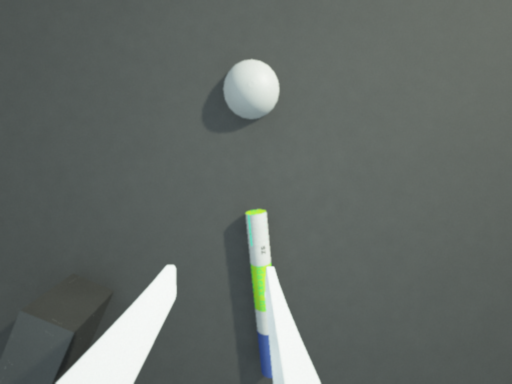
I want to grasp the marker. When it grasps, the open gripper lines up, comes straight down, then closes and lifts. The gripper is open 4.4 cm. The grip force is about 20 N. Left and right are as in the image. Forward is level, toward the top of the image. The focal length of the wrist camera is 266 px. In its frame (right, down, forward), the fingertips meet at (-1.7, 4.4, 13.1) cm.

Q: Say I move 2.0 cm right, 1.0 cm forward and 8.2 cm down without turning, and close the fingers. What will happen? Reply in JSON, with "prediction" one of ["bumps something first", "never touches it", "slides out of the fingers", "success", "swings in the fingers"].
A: {"prediction": "success"}

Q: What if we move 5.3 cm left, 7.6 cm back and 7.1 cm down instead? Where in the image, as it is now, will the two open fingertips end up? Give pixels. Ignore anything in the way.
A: (138, 326) and (193, 327)

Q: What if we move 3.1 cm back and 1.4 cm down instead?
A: (185, 319) and (263, 320)
